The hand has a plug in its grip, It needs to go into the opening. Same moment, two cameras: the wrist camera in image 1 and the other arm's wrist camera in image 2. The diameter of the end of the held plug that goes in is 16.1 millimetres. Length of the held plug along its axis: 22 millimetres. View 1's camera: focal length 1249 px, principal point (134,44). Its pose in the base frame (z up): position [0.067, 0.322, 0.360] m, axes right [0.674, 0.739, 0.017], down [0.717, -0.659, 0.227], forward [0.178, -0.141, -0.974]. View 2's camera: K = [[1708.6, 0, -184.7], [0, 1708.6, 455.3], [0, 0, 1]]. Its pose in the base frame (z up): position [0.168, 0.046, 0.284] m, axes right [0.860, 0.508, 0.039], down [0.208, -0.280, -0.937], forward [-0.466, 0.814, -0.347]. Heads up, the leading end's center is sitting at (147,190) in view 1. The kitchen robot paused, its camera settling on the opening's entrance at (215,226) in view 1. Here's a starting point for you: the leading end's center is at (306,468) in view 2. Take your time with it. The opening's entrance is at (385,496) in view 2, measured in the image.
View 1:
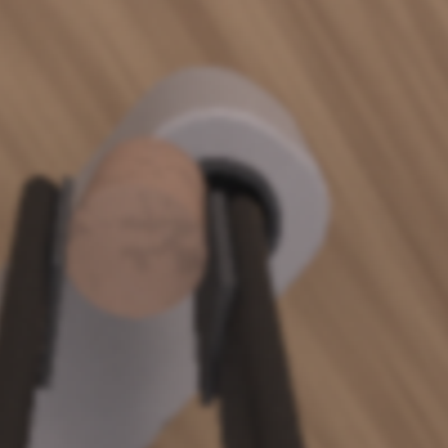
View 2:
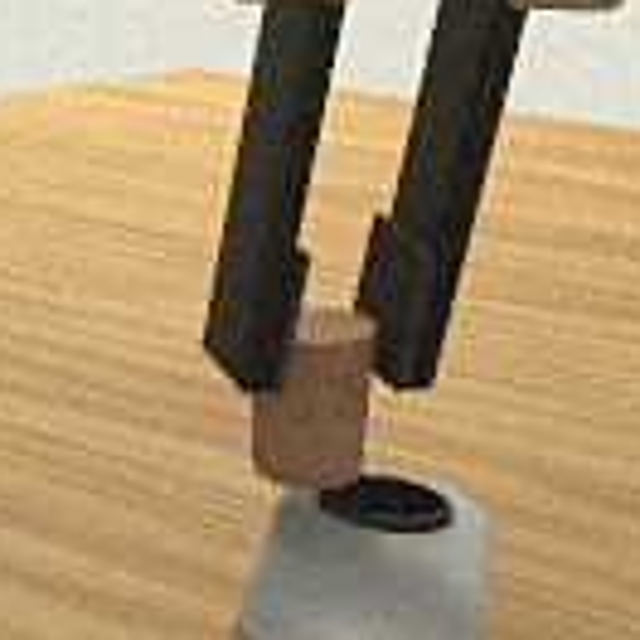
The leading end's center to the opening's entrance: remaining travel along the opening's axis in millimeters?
2.6 mm
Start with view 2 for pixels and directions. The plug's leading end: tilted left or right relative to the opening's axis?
right
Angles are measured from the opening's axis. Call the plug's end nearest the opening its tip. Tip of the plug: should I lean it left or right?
Left.
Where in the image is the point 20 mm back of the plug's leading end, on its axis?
(313,338)
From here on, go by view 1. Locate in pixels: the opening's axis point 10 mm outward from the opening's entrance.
(221,254)
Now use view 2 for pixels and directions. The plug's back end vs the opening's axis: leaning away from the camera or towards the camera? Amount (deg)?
towards, 3.0°
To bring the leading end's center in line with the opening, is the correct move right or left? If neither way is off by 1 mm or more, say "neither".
right
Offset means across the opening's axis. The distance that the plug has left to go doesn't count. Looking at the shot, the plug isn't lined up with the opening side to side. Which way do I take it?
Right
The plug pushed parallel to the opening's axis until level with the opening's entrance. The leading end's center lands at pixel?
(304,485)
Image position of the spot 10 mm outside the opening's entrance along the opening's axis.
(396,431)
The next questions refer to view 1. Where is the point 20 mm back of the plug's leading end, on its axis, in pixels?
(135,244)
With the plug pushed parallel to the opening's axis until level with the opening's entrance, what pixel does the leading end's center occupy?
(147,183)
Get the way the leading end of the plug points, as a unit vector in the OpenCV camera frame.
[0.08, -0.22, 0.97]
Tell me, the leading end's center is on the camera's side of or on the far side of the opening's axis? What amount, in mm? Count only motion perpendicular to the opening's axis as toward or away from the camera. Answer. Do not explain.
camera's side, 7.7 mm
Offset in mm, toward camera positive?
7.7 mm
